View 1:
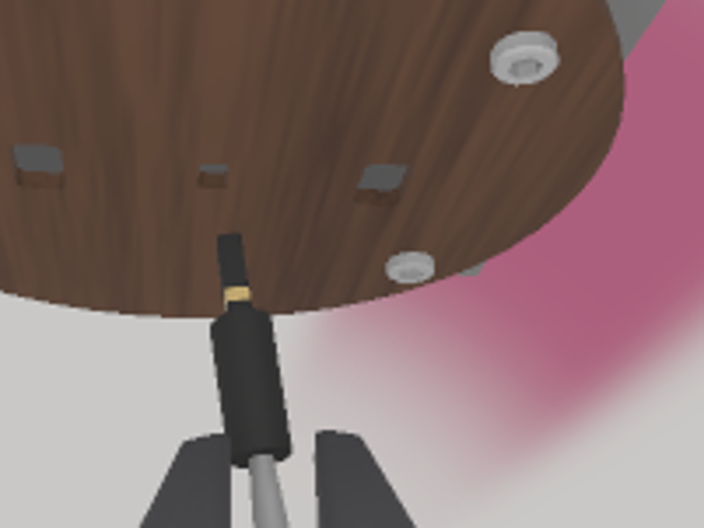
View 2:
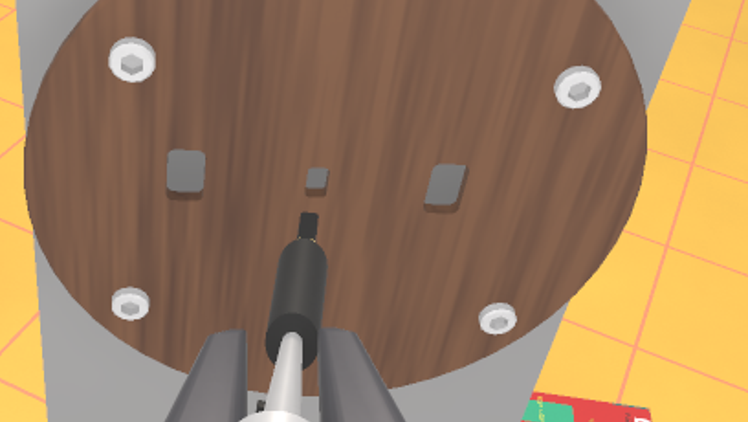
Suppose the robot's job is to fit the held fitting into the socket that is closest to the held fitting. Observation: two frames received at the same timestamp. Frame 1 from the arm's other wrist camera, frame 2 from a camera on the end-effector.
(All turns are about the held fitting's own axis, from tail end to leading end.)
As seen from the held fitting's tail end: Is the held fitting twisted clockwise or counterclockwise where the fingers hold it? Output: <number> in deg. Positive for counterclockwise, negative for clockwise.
-4.5
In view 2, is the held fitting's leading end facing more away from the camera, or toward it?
away
